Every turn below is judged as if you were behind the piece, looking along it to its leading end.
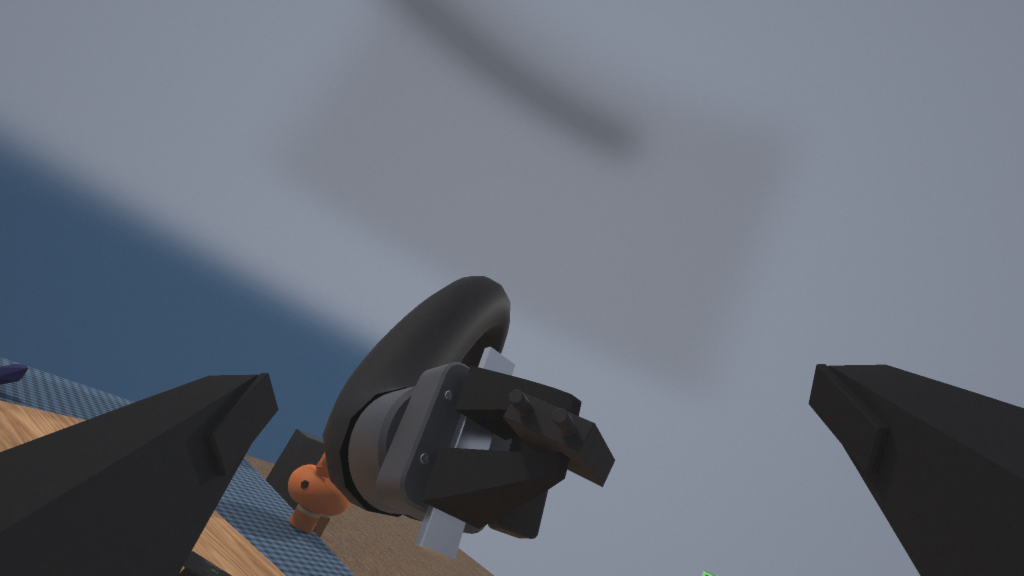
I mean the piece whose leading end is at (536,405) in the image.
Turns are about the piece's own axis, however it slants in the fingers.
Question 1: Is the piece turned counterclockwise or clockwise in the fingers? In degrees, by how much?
counterclockwise, 16 deg

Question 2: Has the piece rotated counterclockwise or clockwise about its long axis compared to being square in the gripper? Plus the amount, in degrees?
counterclockwise, 16 deg
